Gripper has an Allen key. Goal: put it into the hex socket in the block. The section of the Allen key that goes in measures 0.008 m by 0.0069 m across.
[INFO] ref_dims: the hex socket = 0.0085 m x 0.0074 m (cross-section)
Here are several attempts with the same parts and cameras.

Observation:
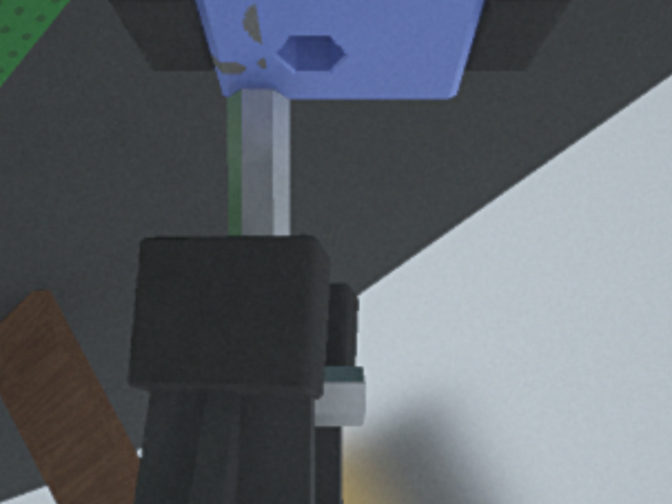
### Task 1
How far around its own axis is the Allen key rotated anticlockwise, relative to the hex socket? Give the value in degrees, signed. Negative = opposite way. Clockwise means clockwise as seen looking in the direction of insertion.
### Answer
-4
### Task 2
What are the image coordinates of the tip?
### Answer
x=258, y=95
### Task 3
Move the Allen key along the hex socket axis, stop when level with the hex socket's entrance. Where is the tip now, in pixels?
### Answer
x=258, y=89
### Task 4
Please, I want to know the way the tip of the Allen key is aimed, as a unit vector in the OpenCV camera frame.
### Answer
[0.00, -1.00, -0.03]

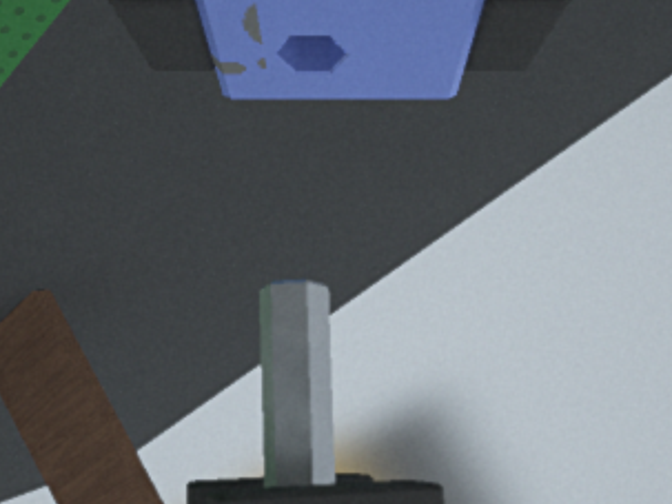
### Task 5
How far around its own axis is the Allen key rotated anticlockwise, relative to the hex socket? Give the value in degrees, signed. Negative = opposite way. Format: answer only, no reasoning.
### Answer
5
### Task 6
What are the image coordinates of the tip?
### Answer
x=293, y=285
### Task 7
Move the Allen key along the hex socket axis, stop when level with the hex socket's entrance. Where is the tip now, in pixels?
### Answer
x=296, y=55
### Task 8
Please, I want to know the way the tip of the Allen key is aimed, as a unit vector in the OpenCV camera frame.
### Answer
[-0.03, -1.00, 0.09]

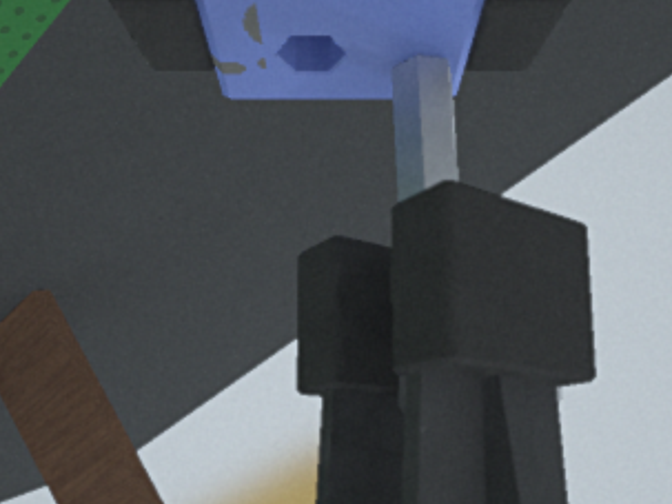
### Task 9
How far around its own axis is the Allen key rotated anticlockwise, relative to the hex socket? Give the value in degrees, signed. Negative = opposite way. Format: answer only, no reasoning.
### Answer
-16
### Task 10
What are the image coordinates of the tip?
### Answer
x=421, y=69
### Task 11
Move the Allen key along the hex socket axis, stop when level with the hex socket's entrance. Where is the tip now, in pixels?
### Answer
x=421, y=67
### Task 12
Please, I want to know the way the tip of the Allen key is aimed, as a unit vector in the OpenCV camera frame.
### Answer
[-0.04, -0.99, 0.14]

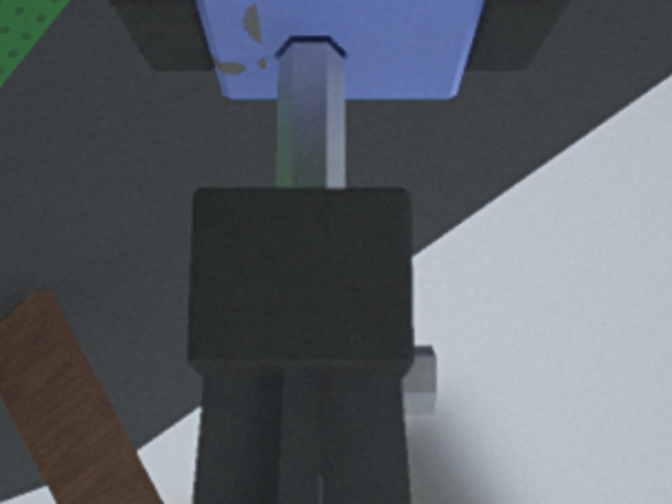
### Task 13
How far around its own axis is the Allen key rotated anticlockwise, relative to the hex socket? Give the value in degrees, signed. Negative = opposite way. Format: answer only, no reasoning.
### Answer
0
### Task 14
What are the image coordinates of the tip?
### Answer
x=311, y=56
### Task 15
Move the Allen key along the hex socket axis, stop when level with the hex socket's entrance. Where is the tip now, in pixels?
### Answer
x=311, y=55
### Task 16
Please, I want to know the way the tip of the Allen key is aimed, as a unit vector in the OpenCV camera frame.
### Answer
[0.00, -0.99, 0.17]

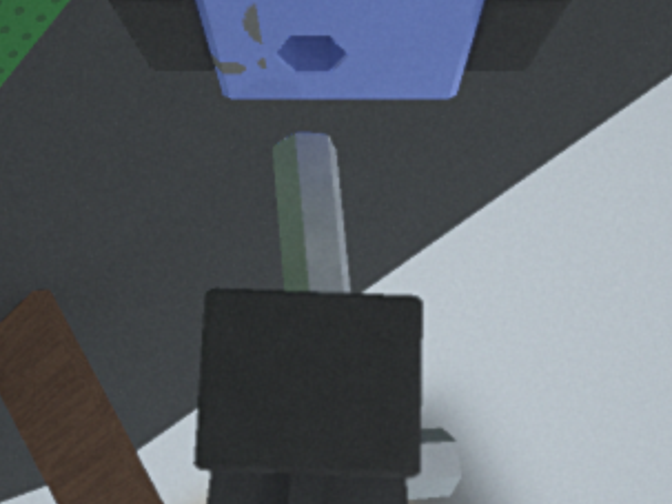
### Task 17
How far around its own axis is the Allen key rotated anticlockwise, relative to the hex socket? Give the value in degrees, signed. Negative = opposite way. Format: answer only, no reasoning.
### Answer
-17
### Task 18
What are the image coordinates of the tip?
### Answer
x=304, y=144
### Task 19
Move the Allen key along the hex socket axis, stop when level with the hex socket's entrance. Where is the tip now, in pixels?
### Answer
x=304, y=67
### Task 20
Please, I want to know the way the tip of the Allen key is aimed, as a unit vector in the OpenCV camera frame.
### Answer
[-0.09, -0.98, 0.18]

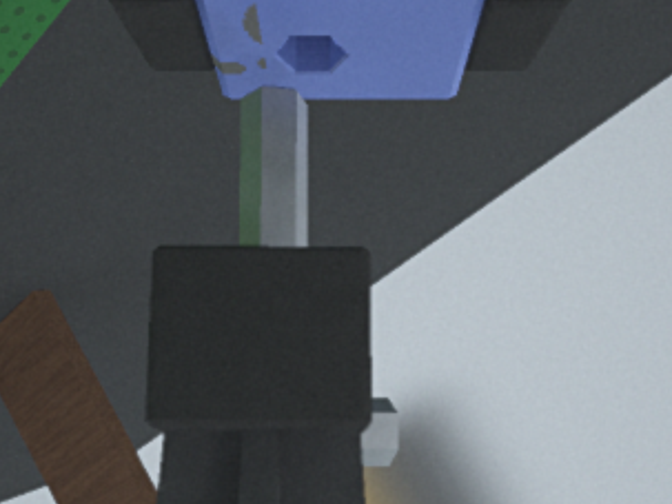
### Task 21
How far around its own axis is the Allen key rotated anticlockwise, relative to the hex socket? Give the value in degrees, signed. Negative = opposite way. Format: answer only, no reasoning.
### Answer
-14
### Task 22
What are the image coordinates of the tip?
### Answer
x=274, y=98
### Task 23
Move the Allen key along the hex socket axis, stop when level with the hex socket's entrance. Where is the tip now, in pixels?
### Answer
x=275, y=53
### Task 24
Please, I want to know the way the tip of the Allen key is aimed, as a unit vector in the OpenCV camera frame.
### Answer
[0.00, -0.99, 0.11]

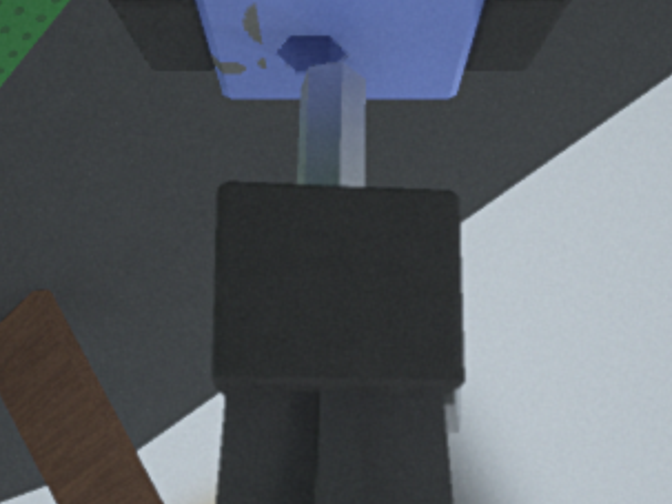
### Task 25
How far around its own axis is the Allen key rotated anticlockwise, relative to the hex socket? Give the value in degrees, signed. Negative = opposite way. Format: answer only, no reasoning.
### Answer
14
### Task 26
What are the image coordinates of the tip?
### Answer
x=332, y=80
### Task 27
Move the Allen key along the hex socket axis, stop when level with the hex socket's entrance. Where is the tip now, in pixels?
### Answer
x=332, y=55
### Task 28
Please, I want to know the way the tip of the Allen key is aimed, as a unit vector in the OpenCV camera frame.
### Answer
[0.02, -0.96, 0.29]

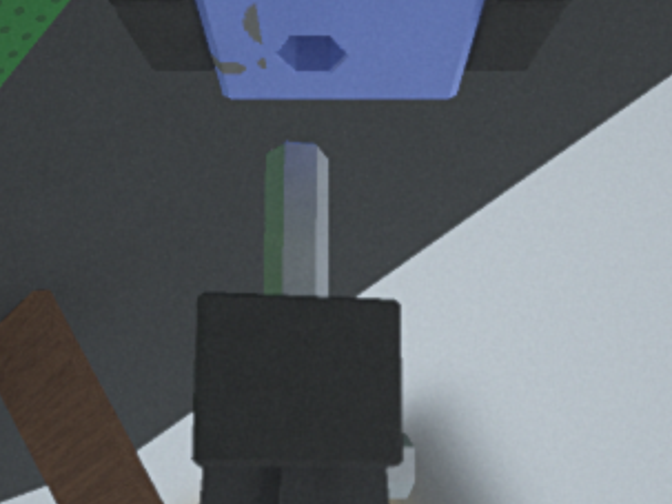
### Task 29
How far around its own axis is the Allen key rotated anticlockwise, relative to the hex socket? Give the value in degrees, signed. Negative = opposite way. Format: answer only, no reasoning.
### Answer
-11
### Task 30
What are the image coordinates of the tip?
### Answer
x=297, y=153
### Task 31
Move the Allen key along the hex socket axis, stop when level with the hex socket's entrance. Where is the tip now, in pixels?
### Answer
x=298, y=86
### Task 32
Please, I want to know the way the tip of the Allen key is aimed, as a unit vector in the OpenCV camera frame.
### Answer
[0.00, -0.99, 0.17]
